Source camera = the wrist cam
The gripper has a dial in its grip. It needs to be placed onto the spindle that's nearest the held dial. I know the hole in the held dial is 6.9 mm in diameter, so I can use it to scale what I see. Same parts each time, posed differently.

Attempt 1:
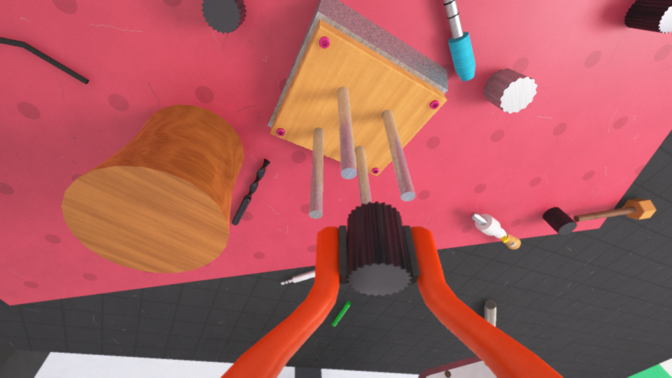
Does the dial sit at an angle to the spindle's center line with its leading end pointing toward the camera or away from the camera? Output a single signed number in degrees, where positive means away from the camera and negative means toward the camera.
5

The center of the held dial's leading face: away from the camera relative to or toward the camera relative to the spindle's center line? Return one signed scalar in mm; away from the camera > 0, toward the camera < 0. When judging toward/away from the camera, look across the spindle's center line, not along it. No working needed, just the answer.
-7

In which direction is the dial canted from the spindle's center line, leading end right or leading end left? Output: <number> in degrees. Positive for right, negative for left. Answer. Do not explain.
3
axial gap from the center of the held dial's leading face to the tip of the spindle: 29 mm

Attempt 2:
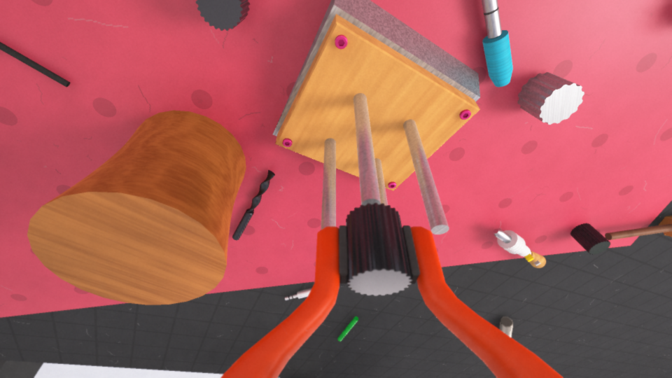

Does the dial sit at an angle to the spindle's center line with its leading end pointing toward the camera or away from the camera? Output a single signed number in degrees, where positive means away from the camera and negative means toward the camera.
0

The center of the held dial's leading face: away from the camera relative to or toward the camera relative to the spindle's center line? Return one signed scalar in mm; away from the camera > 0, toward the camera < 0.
0

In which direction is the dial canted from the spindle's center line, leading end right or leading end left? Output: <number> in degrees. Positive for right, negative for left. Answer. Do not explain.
0
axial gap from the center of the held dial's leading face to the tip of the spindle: 6 mm

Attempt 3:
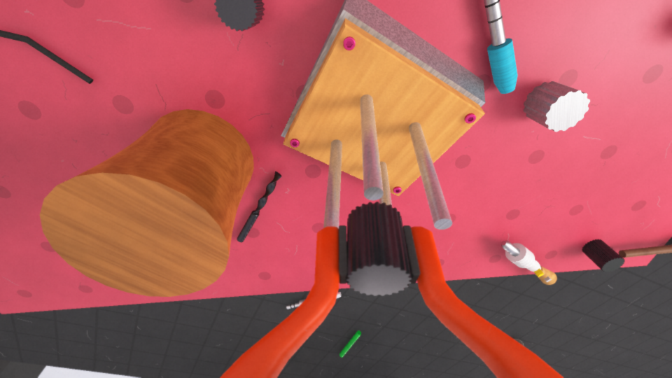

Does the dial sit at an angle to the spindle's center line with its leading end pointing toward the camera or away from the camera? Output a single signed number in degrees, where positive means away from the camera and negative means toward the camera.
0

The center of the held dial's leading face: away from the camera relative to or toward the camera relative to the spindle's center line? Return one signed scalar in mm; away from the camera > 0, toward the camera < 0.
3

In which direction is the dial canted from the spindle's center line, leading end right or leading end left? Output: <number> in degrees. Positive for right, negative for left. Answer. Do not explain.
0
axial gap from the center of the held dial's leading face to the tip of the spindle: 9 mm

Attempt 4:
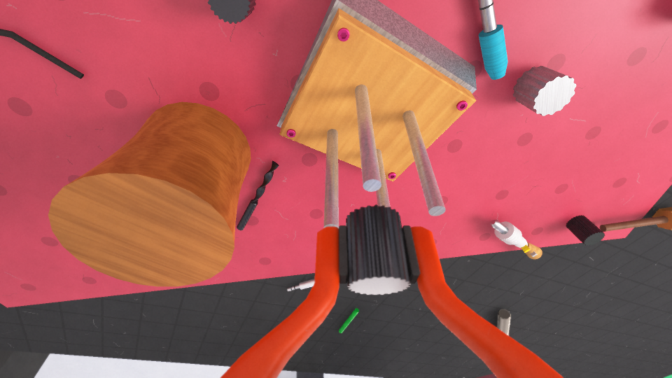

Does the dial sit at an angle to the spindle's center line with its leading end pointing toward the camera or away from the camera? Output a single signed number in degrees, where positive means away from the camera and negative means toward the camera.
-7

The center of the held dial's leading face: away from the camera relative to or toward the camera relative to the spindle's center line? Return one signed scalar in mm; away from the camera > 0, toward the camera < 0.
-1

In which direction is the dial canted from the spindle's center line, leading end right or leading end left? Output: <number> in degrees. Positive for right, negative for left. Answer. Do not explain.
1
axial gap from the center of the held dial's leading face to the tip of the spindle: 15 mm

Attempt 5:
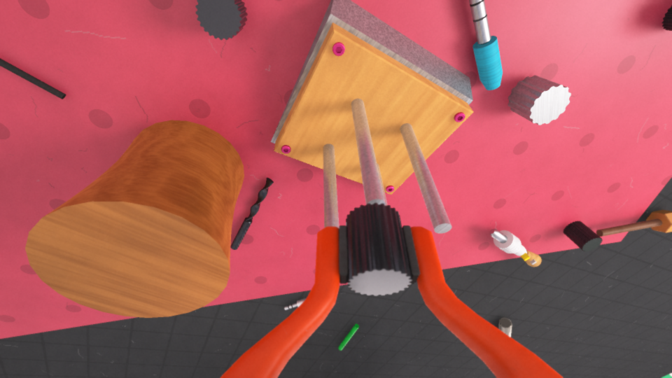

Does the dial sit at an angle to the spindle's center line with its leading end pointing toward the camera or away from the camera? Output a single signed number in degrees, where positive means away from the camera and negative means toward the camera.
-1

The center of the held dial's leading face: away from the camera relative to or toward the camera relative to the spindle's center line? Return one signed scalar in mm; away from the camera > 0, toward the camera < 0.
-1

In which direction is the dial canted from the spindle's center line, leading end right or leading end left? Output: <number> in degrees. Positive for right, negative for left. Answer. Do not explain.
3
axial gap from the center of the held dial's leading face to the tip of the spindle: 7 mm

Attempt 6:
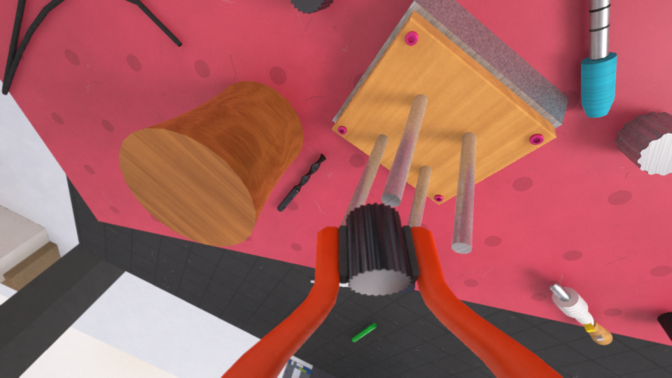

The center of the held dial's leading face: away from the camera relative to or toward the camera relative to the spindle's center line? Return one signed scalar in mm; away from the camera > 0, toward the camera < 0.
2

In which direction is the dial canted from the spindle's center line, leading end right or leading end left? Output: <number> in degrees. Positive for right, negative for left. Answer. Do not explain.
-20
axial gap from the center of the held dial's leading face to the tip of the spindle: 8 mm

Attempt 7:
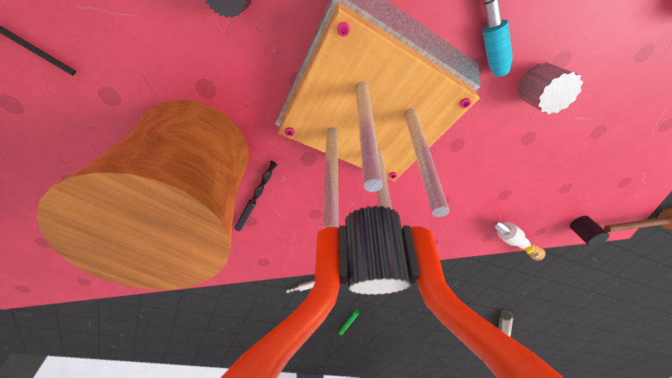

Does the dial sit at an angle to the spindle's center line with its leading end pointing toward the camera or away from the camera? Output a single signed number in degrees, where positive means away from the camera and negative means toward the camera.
-9

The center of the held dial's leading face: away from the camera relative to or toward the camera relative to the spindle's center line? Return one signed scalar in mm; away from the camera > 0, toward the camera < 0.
2

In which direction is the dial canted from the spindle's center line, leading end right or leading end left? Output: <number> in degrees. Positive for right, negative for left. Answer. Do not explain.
0
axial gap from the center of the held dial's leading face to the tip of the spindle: 13 mm
